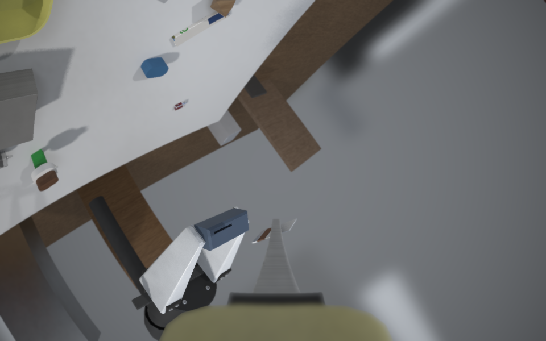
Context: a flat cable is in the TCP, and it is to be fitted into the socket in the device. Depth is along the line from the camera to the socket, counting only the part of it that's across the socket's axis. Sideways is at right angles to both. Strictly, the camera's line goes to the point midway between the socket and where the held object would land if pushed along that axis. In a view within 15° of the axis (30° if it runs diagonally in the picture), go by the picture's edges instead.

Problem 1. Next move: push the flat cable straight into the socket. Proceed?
Not yet. Swing the flat cable's tail end 28° down in the image, pivoting on its leading end. Twist it 5° clockwise, as seen from its tail end. Shift the flat cable 0.9 mm down in the image and 1.8 mm closer to the camera. Then guide it straight in.
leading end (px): (257, 236)
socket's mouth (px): (223, 228)
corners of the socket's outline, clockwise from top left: (214, 232), (232, 223), (232, 225), (214, 234)
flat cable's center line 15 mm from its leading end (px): (276, 230)
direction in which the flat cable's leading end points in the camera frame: [-0.83, 0.40, 0.38]
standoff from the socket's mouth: 30.1 mm
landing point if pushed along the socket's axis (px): (225, 228)
